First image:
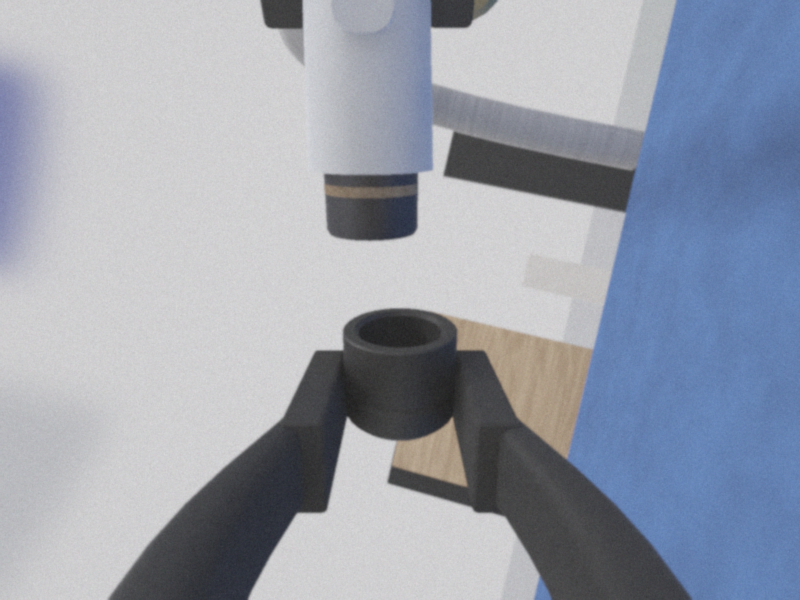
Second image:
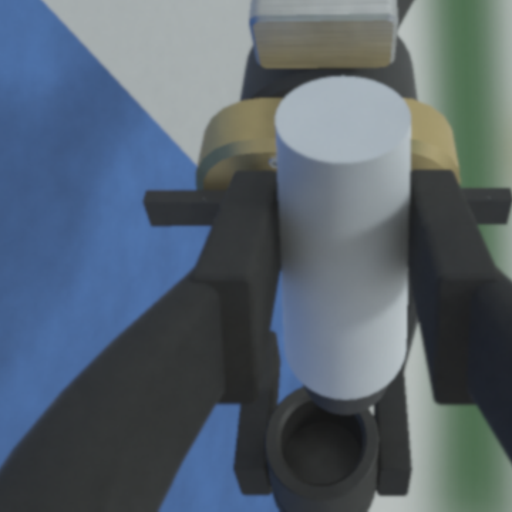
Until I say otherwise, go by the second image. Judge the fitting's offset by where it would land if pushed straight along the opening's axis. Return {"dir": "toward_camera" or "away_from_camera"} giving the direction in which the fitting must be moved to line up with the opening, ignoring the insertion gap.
{"dir": "toward_camera"}
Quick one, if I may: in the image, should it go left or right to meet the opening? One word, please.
left
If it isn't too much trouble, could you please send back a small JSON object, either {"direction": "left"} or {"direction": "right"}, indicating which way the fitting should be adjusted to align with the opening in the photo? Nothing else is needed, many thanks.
{"direction": "left"}
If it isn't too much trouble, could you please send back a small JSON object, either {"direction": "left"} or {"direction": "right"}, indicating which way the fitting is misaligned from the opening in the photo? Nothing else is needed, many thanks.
{"direction": "right"}
